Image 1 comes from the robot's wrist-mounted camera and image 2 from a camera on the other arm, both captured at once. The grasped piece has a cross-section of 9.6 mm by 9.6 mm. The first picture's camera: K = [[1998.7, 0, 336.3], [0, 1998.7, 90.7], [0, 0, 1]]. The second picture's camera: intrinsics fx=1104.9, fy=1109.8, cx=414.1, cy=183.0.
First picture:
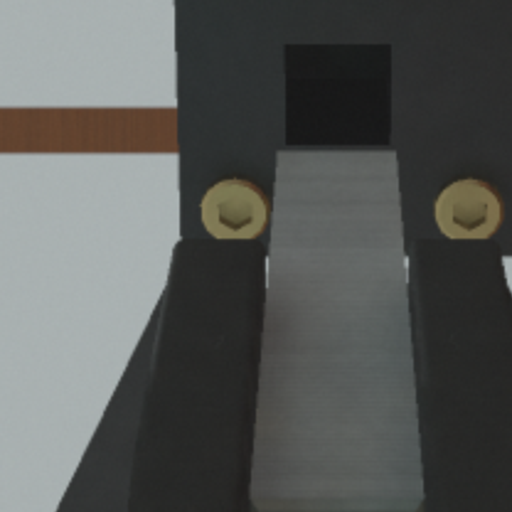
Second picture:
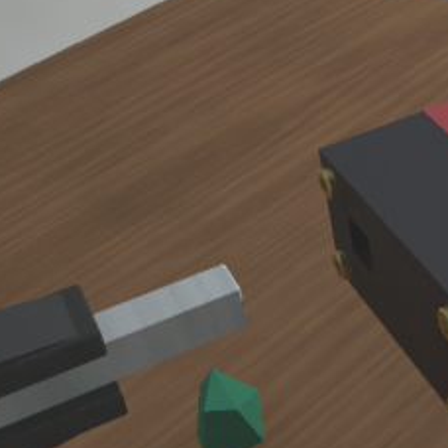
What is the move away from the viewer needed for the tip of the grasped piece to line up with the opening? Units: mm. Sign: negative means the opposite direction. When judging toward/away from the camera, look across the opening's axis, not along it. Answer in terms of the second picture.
0
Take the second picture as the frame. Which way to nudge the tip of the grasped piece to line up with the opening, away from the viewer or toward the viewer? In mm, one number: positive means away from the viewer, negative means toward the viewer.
0
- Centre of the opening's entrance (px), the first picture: [338, 95]
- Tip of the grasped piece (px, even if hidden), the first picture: [336, 204]
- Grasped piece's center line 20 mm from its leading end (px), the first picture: [336, 306]
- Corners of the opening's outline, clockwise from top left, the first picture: [284, 44], [391, 44], [390, 145], [285, 145]
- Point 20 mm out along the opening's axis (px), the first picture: [338, 169]
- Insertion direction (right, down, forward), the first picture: [0.00, -0.32, 0.95]
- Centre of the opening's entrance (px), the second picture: [360, 244]
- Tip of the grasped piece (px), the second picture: [237, 294]
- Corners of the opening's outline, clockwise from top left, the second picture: [347, 214], [368, 238], [373, 275], [353, 251]
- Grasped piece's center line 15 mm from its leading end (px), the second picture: [166, 322]
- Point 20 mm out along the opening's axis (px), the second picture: [273, 279]
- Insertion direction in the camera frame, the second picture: [0.88, -0.34, 0.34]
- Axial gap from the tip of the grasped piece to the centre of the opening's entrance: 28 mm
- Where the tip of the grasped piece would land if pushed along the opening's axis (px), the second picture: [360, 244]
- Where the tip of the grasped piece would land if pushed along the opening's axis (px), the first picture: [336, 94]
